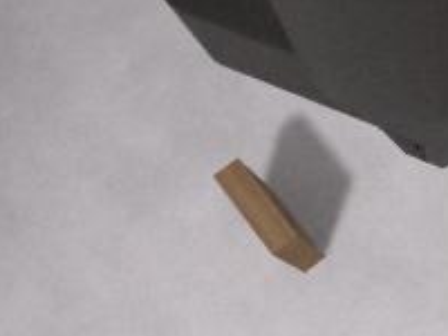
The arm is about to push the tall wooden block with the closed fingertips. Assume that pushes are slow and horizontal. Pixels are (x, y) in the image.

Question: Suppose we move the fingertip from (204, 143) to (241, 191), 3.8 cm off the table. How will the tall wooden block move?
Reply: It slides along with almost no turn.
